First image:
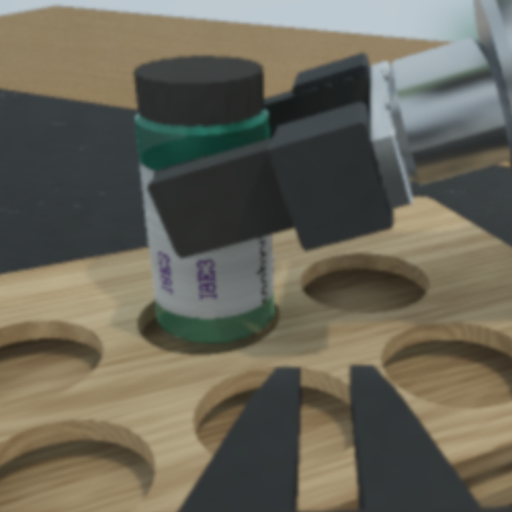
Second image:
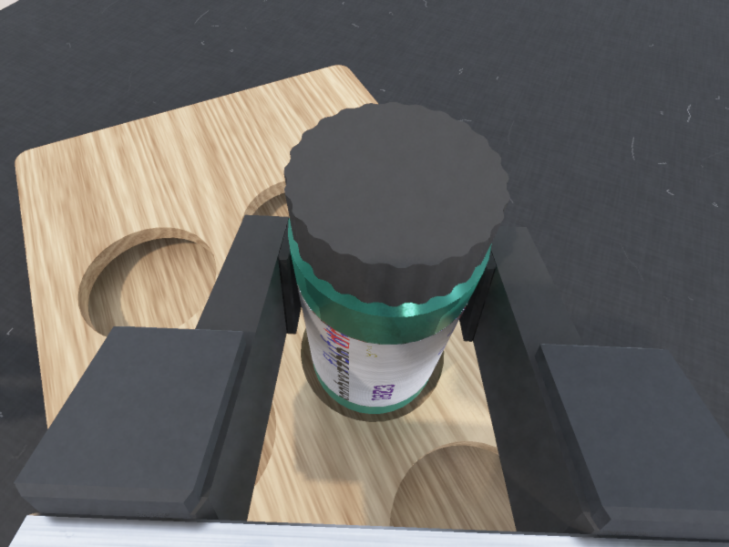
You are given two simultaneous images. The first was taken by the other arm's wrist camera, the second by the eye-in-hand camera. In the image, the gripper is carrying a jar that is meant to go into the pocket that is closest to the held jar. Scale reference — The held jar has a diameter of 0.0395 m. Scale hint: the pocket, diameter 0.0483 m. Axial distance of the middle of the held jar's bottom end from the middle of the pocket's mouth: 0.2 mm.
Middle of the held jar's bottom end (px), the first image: [216, 316]
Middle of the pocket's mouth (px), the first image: [209, 316]
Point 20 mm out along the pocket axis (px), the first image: [205, 264]
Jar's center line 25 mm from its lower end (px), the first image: [211, 249]
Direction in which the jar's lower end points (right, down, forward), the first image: [0.00, 0.89, 0.46]
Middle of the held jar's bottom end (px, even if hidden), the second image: [372, 354]
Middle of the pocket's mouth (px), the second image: [372, 347]
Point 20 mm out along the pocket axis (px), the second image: [375, 322]
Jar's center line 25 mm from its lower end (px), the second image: [376, 322]
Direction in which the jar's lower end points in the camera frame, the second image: [-0.03, 0.53, 0.85]
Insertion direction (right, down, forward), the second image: [-0.03, 0.53, 0.85]
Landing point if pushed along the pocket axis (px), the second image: [372, 355]
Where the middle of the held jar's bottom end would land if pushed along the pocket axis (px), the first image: [216, 316]
